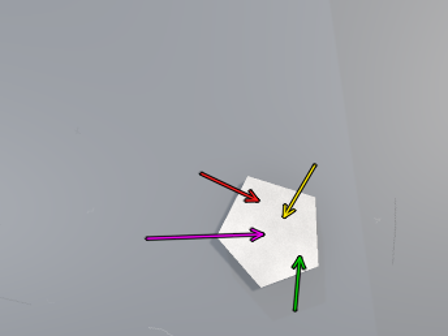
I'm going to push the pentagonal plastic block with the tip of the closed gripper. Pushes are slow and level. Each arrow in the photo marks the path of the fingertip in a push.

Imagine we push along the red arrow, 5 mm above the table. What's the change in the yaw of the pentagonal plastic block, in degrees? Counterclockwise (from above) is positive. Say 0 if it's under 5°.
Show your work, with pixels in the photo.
The push goes from [201, 173] to [257, 200].
In the photo, it goes mostly right.
The center of mass is at [273, 233].
The push's line passes above the center of mass.
Pushing right, above the center of mass, turns it clockwise.
Answer: -18
